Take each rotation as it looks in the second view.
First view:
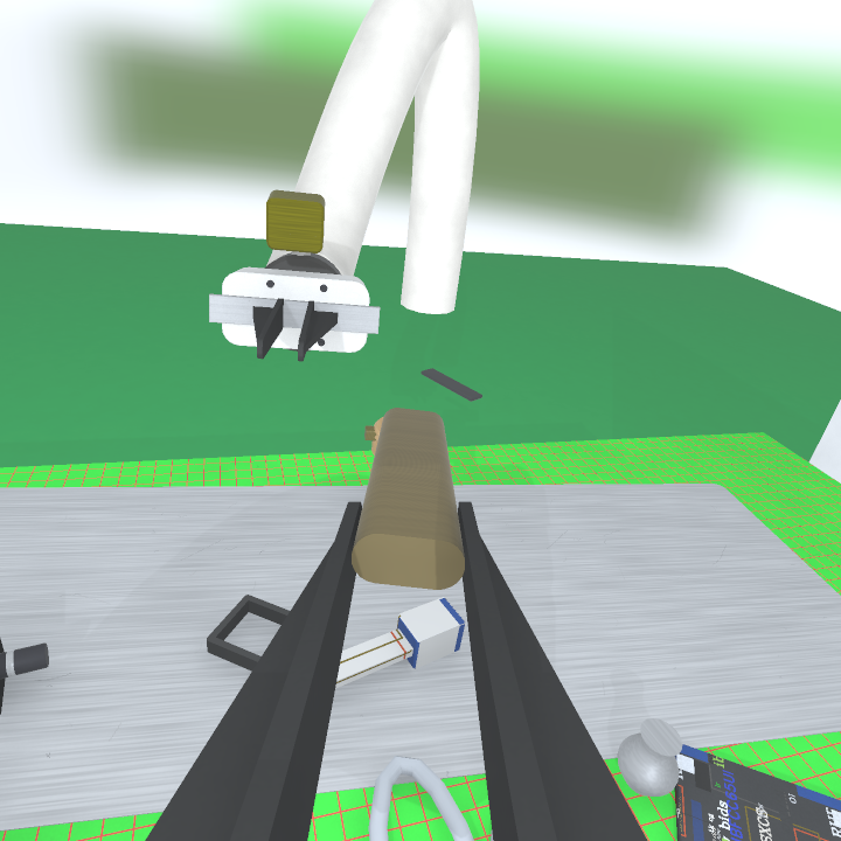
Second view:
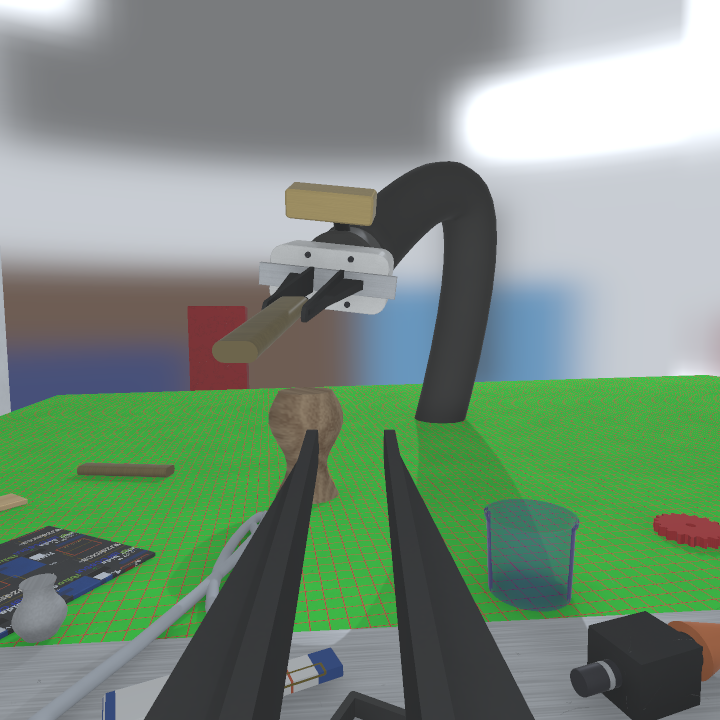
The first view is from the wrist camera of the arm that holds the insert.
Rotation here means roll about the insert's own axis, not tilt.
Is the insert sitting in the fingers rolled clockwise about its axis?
No
